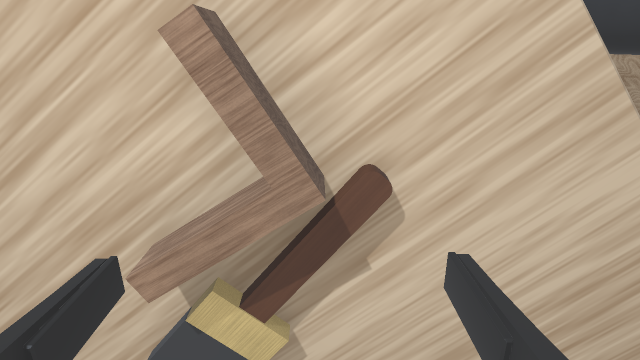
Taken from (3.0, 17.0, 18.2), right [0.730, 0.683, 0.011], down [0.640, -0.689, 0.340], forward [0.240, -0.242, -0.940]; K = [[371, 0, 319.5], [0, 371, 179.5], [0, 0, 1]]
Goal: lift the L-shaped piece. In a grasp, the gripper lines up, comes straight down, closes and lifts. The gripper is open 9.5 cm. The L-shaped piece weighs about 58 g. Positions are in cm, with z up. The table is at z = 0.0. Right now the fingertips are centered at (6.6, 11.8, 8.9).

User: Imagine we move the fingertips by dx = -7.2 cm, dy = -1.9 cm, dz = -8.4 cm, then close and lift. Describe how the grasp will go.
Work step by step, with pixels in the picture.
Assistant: Open fingertips: (55, 107) and (256, 105)
Their height above the table: 0.4 cm
Way in: a finger hits the L-shaped piece at (246, 101).
Answer: A finger hits the L-shaped piece on the way in.
